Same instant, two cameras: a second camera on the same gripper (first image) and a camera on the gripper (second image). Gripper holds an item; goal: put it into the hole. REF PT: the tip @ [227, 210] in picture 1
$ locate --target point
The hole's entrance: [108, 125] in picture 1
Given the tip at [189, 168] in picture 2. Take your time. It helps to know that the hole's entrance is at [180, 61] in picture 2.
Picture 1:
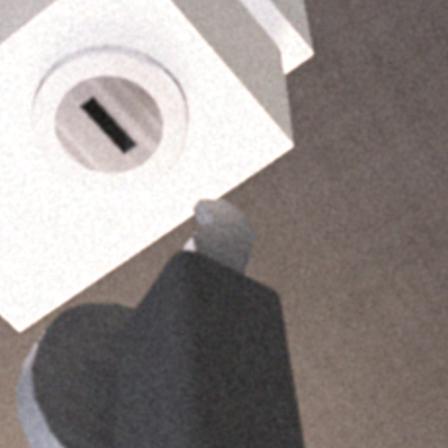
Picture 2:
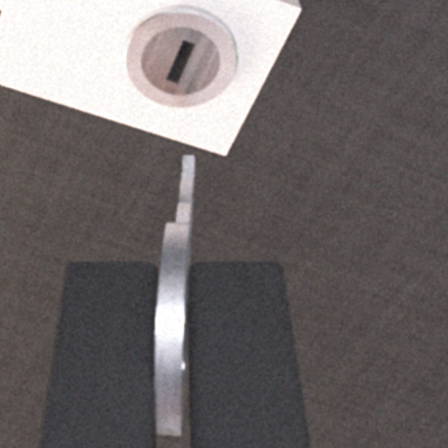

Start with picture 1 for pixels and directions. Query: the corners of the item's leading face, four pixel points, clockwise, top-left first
[223, 199], [240, 210], [232, 221], [214, 210]

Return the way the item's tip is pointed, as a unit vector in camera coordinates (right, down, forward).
[0.23, -0.38, 0.90]

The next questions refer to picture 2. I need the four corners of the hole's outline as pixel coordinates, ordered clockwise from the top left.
[183, 39], [195, 43], [177, 83], [165, 79]

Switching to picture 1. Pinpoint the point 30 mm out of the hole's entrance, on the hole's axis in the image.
[84, 245]

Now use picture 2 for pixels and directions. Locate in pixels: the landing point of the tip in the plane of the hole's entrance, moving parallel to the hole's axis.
[189, 138]

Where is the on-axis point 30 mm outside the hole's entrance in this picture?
[179, 163]

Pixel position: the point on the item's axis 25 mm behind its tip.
[181, 245]

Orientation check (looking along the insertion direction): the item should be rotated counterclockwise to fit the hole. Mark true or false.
False

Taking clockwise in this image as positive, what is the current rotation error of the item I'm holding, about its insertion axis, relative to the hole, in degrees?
-21°

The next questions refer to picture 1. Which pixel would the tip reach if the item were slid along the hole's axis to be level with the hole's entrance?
[227, 175]

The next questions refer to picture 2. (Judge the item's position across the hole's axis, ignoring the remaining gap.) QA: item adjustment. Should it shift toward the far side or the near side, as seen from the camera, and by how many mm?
Near side, 17.5 mm

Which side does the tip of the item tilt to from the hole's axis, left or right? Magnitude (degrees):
3 deg right

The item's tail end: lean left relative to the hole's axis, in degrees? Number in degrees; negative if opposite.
3

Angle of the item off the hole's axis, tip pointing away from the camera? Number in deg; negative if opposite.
10

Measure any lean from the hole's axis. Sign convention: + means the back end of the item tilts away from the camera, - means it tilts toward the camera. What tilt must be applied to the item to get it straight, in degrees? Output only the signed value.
+10

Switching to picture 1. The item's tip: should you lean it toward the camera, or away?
toward

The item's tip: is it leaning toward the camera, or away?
away
